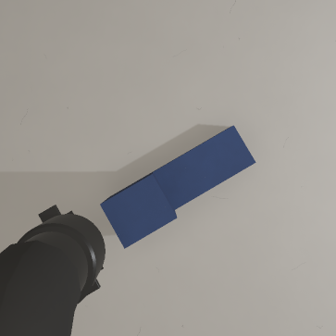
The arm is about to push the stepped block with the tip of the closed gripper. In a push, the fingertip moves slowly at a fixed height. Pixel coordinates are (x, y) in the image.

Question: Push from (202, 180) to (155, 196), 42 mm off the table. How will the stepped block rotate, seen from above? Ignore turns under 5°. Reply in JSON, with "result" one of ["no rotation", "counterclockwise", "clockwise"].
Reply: {"result": "no rotation"}
